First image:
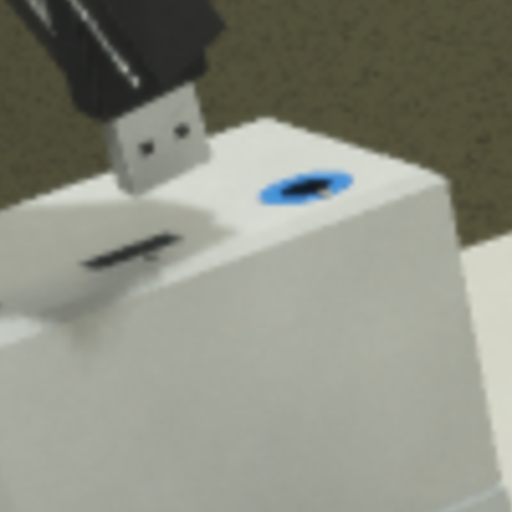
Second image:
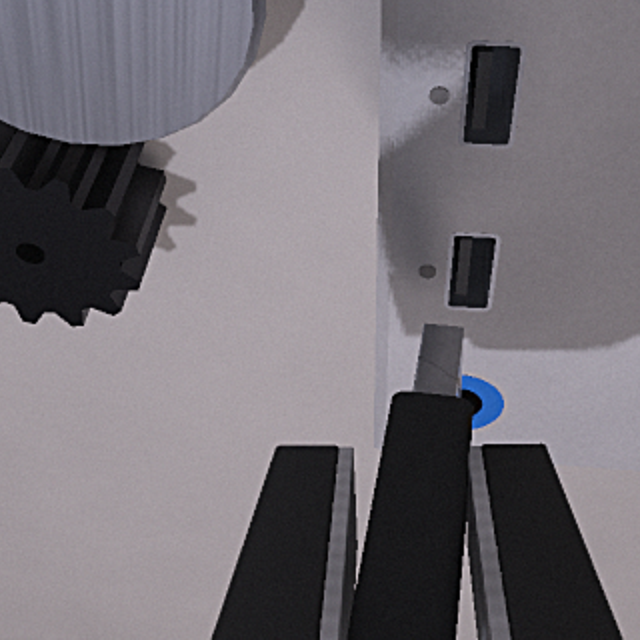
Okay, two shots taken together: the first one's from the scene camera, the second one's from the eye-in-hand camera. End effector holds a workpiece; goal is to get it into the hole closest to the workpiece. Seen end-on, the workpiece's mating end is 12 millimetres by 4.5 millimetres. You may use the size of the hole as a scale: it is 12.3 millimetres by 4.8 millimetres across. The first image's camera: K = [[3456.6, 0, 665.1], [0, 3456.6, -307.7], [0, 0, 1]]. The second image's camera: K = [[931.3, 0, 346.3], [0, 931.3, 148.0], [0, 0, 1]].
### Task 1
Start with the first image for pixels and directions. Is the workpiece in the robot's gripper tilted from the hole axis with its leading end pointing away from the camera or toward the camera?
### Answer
away

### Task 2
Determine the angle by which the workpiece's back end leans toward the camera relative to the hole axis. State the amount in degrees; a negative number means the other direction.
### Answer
8

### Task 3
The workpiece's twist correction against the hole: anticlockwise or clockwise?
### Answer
The twist correction is clockwise.

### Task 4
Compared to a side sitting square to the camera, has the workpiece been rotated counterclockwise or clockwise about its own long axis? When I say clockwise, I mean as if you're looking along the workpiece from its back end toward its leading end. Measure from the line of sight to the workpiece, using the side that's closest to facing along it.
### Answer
counterclockwise

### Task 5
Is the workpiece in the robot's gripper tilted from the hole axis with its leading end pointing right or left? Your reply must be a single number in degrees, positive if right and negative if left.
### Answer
4

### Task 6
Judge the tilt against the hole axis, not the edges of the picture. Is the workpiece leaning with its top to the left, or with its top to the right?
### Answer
Top to the left

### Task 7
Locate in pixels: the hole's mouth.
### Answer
(132, 251)

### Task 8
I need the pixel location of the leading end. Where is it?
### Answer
(166, 175)

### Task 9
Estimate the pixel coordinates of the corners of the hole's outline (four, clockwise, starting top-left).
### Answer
(81, 263), (165, 233), (182, 239), (97, 271)

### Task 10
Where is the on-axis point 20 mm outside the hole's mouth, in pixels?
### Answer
(102, 103)

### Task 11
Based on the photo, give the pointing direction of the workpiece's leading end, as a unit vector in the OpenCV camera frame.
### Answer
[0.20, 0.93, 0.31]

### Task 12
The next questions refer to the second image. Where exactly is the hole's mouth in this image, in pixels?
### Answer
(471, 273)

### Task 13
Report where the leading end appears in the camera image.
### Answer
(442, 362)

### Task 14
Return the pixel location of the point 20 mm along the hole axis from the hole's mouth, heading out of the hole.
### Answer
(473, 417)

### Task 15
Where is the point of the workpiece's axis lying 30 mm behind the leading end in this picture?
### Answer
(409, 608)

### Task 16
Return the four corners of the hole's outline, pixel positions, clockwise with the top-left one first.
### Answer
(454, 235), (496, 237), (487, 308), (447, 306)

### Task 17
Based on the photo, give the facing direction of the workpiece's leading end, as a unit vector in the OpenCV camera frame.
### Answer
[0.18, -0.54, 0.82]

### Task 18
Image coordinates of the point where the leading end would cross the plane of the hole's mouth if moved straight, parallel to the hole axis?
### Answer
(443, 301)

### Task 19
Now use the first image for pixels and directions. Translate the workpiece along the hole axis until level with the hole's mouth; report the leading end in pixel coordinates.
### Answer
(179, 242)

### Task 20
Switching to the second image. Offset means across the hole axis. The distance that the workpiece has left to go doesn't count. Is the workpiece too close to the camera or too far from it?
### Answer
Too far
